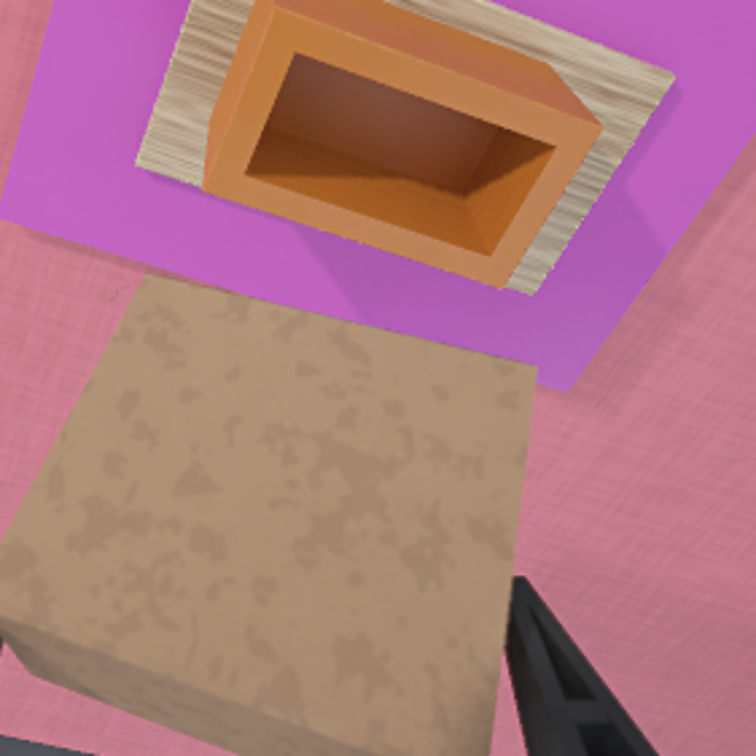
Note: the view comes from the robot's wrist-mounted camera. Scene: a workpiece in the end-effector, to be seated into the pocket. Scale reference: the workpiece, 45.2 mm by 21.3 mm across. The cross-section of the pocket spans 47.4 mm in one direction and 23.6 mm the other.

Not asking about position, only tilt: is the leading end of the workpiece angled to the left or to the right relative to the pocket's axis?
Right
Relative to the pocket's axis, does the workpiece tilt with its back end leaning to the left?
Yes
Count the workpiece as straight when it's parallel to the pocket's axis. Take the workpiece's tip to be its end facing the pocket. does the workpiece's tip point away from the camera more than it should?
no
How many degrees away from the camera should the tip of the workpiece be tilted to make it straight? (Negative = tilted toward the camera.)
12°
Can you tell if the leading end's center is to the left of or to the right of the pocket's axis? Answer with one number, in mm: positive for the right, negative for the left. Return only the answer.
-15.8
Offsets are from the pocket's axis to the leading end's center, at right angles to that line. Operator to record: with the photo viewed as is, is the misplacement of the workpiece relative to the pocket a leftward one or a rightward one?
Leftward
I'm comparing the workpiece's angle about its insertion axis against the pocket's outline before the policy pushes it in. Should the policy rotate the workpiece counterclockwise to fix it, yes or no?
No.
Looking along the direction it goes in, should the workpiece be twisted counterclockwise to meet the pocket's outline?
No.
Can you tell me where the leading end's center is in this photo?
(330,365)
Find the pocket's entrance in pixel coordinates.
(399,161)
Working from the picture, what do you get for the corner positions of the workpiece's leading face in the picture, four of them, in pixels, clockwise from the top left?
(155,274), (529,363), (500,454), (173,366)
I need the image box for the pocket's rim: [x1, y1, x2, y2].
[243, 51, 557, 257]
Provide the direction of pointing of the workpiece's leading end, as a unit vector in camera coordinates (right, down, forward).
[0.32, -0.68, 0.66]
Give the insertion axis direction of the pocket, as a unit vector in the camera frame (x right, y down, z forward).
[0.00, -0.48, 0.88]
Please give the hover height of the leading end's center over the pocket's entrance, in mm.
48.5
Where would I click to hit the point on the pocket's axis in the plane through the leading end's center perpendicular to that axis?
(459,342)
